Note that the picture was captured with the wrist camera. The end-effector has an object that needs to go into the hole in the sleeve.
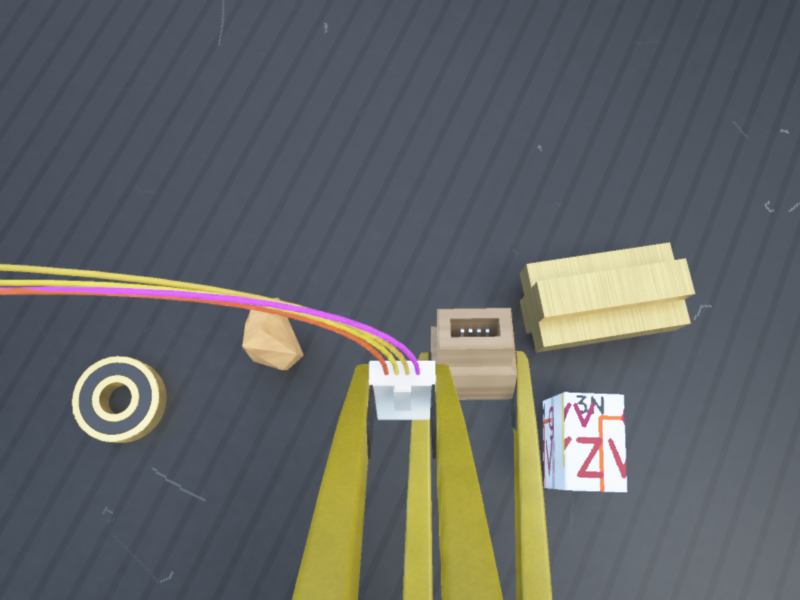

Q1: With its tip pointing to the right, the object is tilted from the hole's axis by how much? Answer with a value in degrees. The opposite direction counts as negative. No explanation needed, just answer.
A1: -1

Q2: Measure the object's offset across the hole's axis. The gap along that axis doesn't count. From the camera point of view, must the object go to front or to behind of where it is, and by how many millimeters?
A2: To behind, 23.9 mm

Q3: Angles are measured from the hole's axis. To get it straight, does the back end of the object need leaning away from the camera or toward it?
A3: Away from the camera
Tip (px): (403, 409)
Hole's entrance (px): (475, 327)
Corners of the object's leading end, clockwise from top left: (378, 400), (429, 399), (429, 419), (378, 419)
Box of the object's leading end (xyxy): [378, 399, 429, 419]
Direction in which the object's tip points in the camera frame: [0.01, 0.48, 0.88]
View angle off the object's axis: 20 degrees
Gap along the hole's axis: 4.7 mm
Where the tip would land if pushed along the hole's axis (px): (404, 418)
